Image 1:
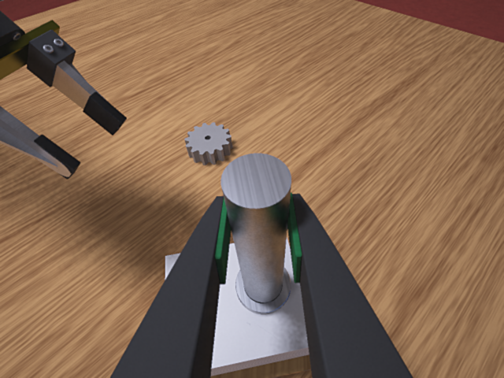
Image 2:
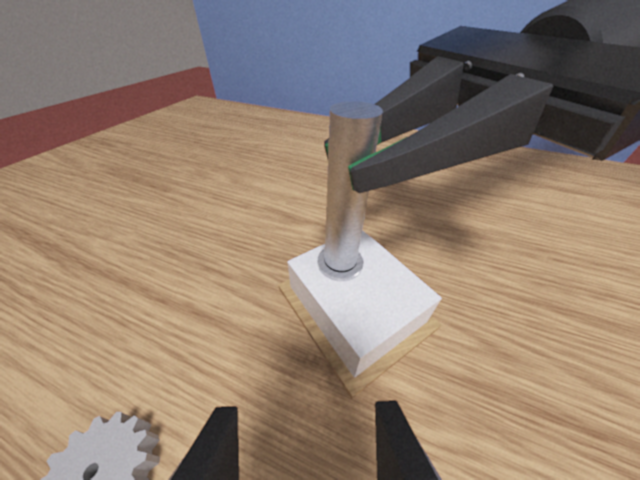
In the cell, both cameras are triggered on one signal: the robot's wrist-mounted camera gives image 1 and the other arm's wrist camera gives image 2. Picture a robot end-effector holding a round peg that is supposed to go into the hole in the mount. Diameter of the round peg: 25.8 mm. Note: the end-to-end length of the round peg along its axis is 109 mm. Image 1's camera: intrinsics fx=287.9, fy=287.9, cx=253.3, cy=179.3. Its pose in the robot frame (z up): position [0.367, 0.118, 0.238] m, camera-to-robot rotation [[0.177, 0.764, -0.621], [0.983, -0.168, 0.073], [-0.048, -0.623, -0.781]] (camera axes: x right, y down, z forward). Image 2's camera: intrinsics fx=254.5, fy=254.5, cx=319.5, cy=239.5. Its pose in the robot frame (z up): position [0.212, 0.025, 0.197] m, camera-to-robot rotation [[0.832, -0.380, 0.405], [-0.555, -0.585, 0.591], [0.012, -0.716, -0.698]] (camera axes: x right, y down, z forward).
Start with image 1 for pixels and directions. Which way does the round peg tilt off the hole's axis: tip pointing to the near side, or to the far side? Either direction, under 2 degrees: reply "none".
none

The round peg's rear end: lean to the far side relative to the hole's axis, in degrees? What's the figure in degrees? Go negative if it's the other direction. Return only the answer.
0.0
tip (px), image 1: (263, 281)
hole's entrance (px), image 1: (263, 283)
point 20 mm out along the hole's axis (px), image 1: (262, 271)
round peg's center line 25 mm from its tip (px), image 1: (262, 267)
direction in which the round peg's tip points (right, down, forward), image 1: [0.05, 0.62, 0.78]
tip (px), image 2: (340, 257)
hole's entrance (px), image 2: (340, 259)
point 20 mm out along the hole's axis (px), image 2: (342, 241)
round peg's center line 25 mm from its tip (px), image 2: (343, 234)
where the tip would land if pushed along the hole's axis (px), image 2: (340, 259)
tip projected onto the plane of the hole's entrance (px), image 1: (263, 283)
